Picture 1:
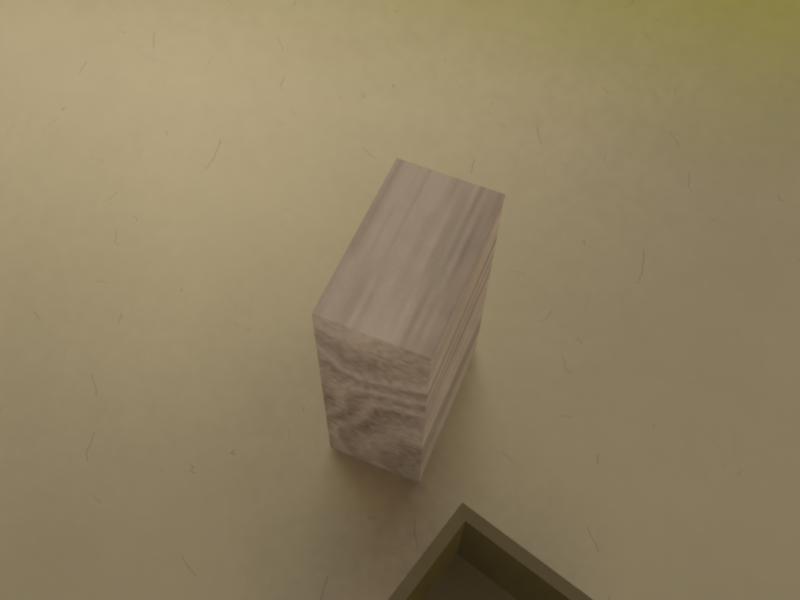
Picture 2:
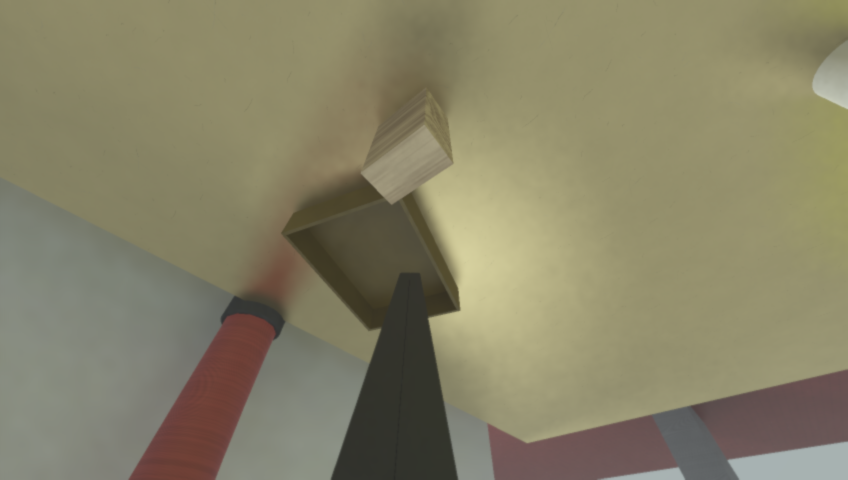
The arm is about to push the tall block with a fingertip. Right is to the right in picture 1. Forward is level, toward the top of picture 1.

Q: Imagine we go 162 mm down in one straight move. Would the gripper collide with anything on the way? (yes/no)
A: yes
